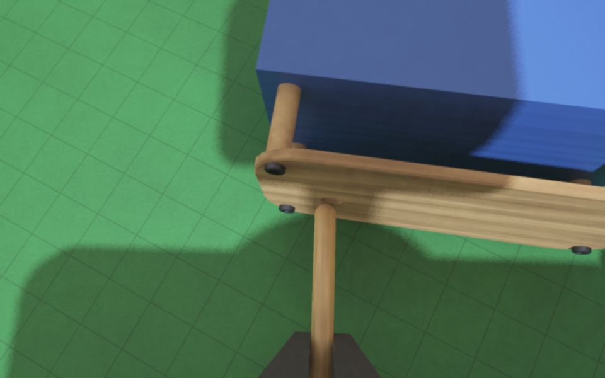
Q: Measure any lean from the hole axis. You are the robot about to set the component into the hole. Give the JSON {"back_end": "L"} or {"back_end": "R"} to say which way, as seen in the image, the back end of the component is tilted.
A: {"back_end": "R"}

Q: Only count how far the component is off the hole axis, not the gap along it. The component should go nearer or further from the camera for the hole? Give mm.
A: Nearer, 3.0 mm.

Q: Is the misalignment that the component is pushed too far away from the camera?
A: Yes

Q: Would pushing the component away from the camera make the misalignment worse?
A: Yes

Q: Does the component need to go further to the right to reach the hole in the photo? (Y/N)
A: Y
